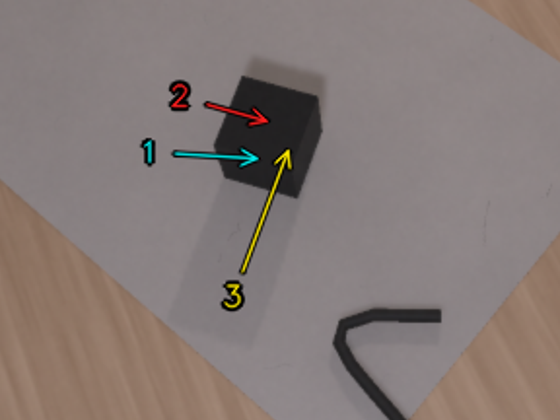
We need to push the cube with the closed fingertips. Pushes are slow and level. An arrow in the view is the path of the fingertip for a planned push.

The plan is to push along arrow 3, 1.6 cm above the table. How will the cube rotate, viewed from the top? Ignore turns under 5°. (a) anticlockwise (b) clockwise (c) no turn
a
